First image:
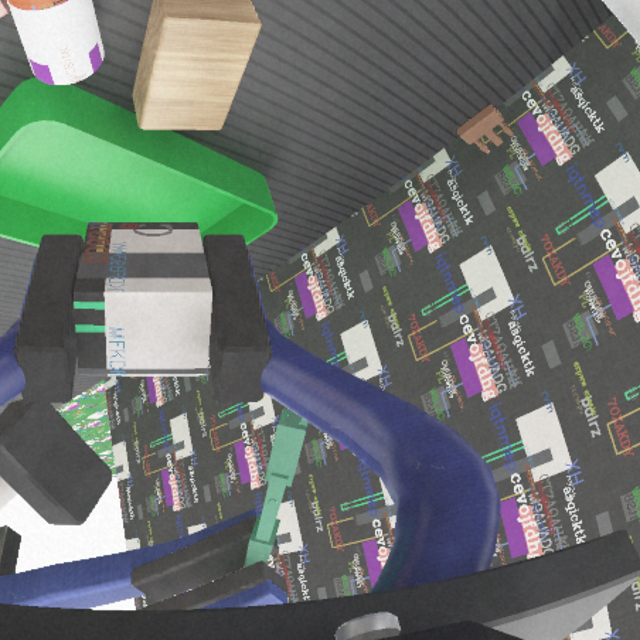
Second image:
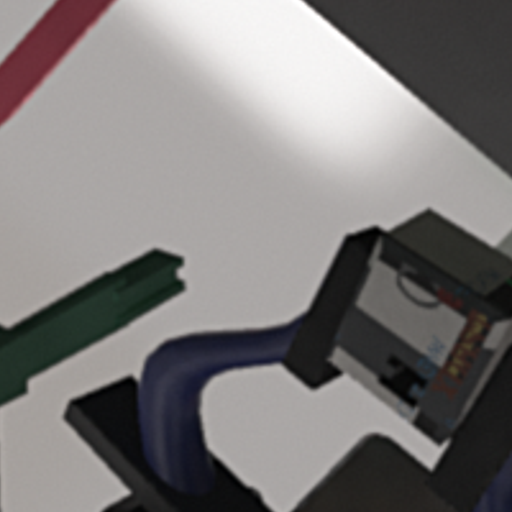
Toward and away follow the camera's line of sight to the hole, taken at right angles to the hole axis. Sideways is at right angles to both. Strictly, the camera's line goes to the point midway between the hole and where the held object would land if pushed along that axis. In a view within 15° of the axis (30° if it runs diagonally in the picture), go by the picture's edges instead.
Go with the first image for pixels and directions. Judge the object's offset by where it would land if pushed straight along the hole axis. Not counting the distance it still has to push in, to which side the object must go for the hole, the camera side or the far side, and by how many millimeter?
To the camera side, 10.7 mm.
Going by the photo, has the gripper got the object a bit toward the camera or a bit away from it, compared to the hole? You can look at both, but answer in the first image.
A bit away from the camera, 10.7 mm.
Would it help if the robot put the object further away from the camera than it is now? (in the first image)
No
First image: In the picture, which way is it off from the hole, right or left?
right
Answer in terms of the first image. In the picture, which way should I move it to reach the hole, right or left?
left
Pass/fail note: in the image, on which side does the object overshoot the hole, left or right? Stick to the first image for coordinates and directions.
Right
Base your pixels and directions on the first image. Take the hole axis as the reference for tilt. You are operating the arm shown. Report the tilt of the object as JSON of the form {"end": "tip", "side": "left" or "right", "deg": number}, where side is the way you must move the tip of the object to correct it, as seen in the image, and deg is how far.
{"end": "tip", "side": "left", "deg": 2.3}
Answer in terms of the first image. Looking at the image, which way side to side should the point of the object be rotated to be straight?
Left
